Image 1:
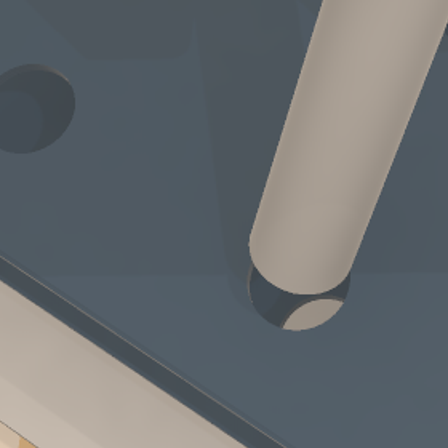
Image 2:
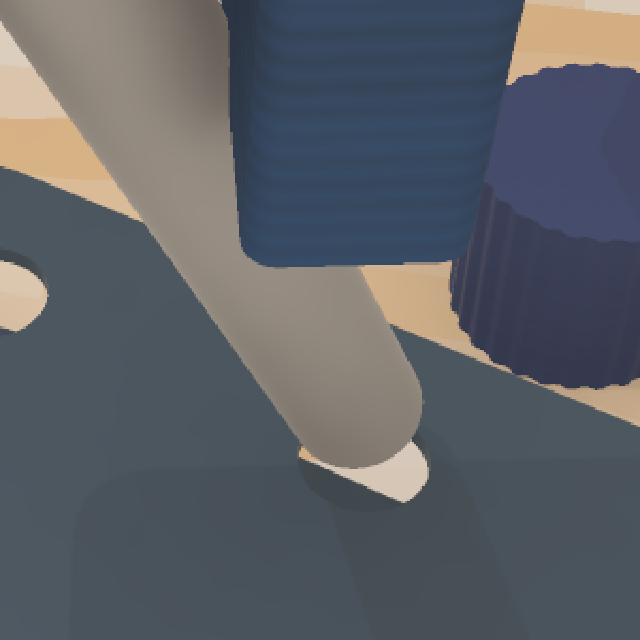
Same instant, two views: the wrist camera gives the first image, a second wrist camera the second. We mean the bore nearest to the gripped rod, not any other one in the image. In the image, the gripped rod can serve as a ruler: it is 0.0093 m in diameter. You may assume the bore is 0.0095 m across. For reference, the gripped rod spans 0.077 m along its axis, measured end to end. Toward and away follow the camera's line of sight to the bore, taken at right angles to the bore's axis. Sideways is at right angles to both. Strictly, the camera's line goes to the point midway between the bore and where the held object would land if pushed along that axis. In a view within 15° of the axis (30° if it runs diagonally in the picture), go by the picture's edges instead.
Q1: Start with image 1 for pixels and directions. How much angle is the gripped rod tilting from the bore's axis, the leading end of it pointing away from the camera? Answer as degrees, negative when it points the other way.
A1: -9

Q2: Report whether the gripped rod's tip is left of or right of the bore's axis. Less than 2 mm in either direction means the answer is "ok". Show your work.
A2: Leading end at (301,249), bore at (298,278)
Gap along the axis ≈ 6.9 mm
Pushed straight in, it lands at (310,272)
Its miss has a component of 12.9 px right
Scale that way ≈ 11.03 px/mm
Offset = 12.9 / 11.03 = 1.2 mm
Answer: ok

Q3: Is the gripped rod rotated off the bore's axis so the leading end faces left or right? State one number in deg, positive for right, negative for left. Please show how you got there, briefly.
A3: Leading end at (301,249)
30 mm back along its center line: (380,22)
If it were straight, that would be at (252,116)
The difference has a component of 156.9 px right
At about 13.69 px/mm, that's 156.9 / 13.69 = 11.5 mm
Its upper end leans asin(11.5 / 30) = 23° that way, so its leading end points left
Answer: -23
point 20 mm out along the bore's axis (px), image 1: (269,204)
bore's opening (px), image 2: (363,458)
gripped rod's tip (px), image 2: (355,405)
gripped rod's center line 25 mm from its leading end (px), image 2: (269,264)
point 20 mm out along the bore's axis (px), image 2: (384,272)
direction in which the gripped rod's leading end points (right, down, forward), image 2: [0.38, 0.39, 0.84]
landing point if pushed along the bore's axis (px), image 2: (349,464)

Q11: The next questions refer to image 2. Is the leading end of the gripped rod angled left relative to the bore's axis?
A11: no

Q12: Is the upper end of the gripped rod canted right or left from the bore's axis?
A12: left
